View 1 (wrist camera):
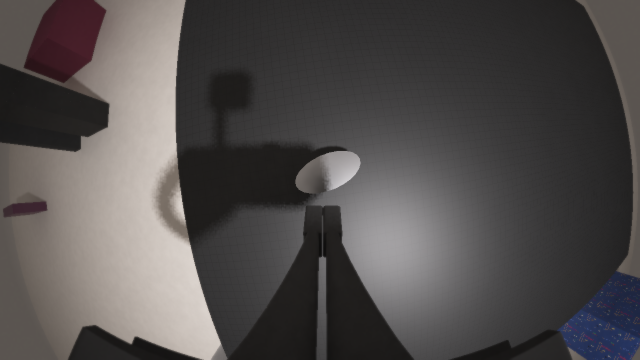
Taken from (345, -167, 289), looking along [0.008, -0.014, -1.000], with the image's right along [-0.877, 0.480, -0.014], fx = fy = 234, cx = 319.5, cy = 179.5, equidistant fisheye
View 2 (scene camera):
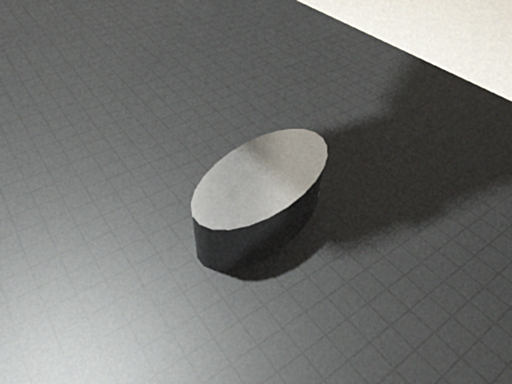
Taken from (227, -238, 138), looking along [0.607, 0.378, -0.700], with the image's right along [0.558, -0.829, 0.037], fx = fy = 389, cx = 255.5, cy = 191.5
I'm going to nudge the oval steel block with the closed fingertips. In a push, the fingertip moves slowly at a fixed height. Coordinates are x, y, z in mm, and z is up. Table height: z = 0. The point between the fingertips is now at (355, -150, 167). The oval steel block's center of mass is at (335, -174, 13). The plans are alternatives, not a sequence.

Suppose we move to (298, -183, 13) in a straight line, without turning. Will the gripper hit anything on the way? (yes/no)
yes

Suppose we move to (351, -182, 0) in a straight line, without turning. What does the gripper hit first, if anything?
The oval steel block

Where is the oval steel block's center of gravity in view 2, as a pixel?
(263, 194)

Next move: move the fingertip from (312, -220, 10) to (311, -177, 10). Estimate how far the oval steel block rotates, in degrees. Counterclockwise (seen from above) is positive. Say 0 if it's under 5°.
-45

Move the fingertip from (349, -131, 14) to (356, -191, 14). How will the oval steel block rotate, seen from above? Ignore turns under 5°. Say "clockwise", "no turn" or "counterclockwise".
clockwise

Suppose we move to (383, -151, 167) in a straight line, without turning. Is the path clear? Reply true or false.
true

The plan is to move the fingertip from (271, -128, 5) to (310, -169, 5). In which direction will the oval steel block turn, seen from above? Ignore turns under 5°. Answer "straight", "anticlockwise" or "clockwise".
anticlockwise

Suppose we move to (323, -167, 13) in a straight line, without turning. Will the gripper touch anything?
Yes

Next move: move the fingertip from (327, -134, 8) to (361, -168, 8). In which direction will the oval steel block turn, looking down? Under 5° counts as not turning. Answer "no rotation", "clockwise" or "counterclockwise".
clockwise

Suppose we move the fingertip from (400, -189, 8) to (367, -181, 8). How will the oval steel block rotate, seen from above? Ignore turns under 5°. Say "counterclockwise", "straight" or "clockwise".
straight
